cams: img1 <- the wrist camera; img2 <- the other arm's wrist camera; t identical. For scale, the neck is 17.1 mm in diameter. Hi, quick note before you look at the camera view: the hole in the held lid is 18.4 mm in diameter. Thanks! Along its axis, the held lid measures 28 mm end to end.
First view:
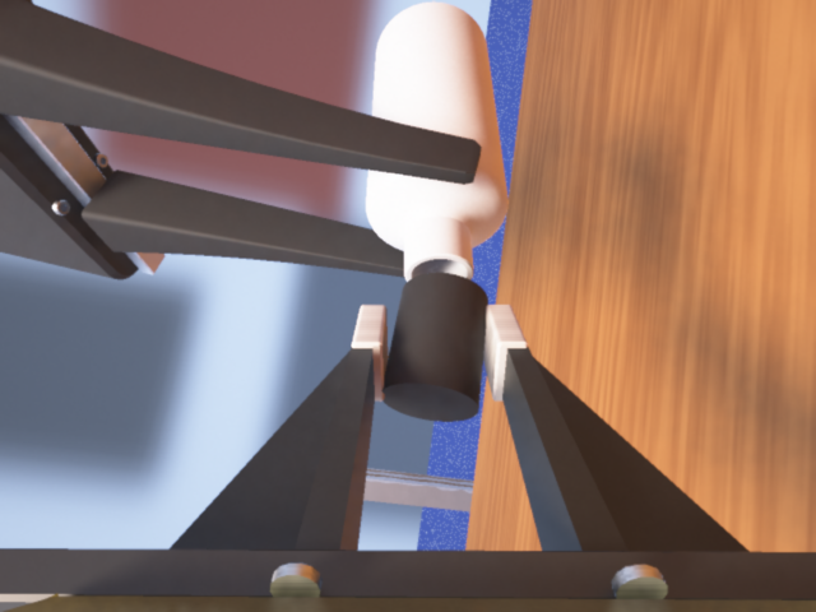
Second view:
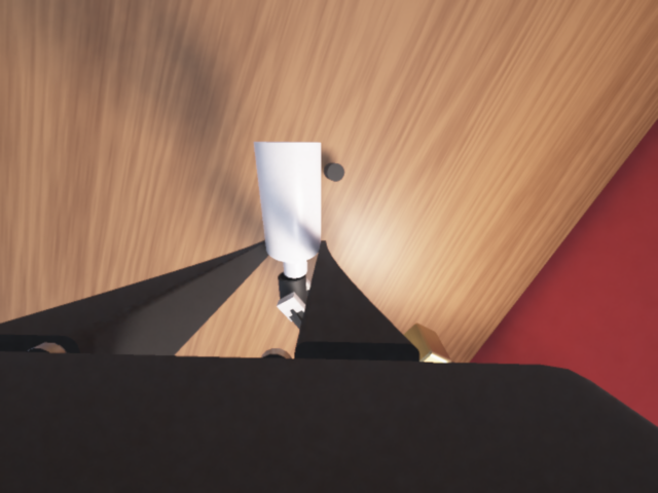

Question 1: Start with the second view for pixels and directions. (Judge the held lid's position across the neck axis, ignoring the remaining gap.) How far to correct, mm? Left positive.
-3 mm
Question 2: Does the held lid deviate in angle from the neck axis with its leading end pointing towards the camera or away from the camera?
away
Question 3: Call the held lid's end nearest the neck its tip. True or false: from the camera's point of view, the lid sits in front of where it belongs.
False
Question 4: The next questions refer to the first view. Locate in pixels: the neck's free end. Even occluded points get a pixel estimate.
[439, 275]
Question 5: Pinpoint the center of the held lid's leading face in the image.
[444, 297]
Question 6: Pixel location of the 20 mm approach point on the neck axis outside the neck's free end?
[441, 348]
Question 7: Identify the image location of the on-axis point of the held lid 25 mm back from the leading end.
[431, 391]
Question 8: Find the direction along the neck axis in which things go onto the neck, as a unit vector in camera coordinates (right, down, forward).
[0.00, -0.86, 0.50]
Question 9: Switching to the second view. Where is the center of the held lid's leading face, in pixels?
[291, 275]
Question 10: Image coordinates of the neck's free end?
[295, 271]
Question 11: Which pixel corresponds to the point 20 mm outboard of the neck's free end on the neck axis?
[296, 292]
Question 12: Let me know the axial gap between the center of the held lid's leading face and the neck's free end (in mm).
5 mm
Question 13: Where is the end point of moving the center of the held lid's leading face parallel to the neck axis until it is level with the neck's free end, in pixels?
[291, 270]
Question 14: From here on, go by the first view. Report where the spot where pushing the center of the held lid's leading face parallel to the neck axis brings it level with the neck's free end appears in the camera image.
[444, 282]
